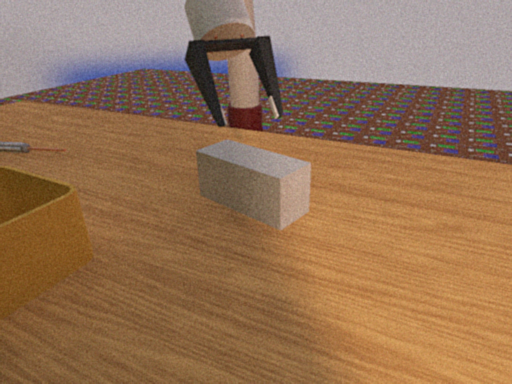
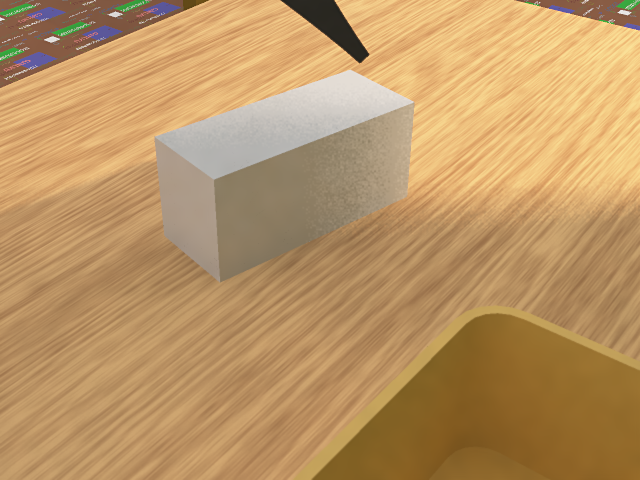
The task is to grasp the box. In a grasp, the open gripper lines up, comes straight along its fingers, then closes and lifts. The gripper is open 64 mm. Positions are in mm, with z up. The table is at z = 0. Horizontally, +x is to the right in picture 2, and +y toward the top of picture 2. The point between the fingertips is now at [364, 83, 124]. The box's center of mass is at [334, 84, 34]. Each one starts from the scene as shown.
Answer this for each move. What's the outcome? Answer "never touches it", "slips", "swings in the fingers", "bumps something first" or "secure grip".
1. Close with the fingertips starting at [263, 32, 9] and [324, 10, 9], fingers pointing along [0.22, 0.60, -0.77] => slips
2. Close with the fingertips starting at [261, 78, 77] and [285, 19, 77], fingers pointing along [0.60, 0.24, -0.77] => never touches it
